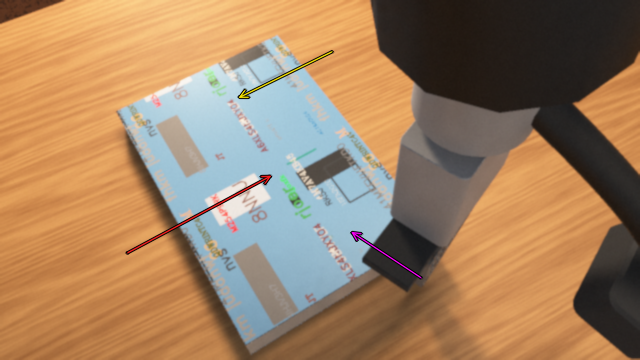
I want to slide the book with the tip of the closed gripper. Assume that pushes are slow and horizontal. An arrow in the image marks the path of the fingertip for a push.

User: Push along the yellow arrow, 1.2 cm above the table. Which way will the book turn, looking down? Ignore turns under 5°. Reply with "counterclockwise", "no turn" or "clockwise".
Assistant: counterclockwise
